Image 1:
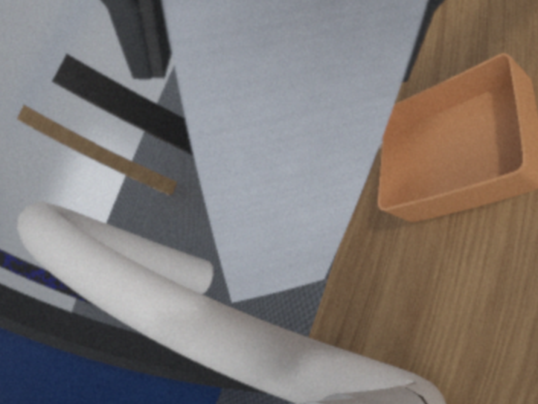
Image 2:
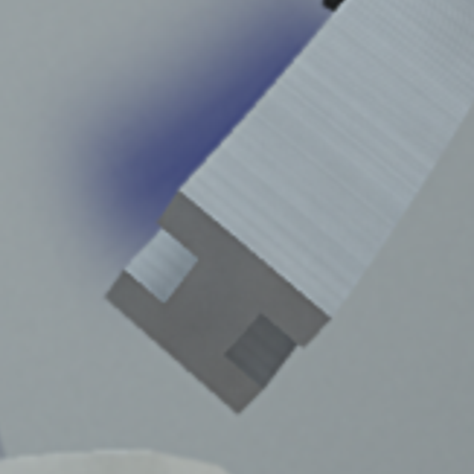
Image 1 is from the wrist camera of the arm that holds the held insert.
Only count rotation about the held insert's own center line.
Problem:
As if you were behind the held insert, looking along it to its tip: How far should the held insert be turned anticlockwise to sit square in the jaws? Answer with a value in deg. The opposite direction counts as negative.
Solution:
-15.7
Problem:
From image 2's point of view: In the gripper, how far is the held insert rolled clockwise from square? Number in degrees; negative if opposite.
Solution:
15.7
